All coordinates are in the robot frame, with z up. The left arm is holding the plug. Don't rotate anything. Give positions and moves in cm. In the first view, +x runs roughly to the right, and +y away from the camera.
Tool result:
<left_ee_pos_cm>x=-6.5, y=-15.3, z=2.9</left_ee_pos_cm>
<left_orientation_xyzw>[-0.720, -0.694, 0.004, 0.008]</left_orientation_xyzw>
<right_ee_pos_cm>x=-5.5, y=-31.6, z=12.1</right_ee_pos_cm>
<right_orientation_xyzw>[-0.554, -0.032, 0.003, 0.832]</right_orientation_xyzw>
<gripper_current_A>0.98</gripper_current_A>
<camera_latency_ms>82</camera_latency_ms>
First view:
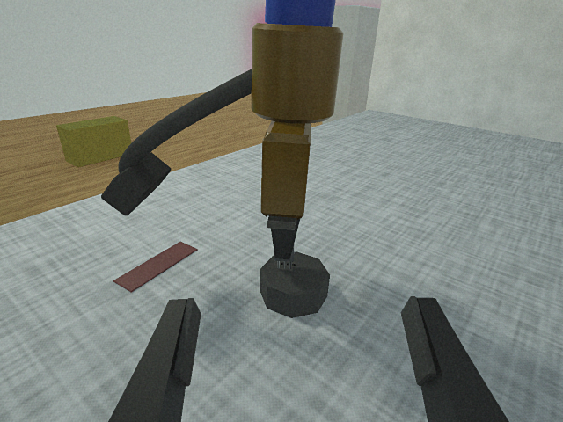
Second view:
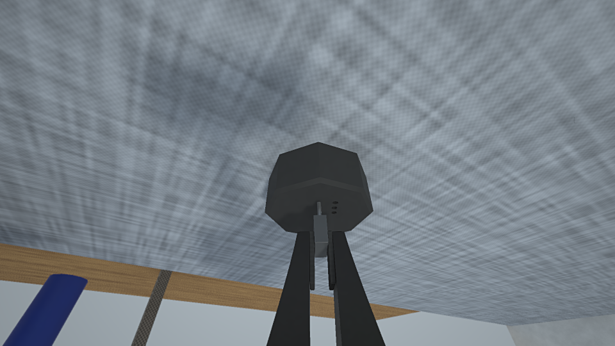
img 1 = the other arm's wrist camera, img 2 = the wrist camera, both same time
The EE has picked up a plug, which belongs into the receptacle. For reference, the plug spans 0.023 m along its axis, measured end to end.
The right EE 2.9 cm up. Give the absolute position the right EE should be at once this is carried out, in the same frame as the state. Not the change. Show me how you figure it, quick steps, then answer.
Now at x=-5.5, y=-31.6, z=12.1
Move by x=0.0, y=0.0, z=2.9
x: -5.5 + 0.0 = -5.5
y: -31.6 + 0.0 = -31.6
z: 12.1 + 2.9 = 15.0
Answer: x=-5.5, y=-31.6, z=15.0
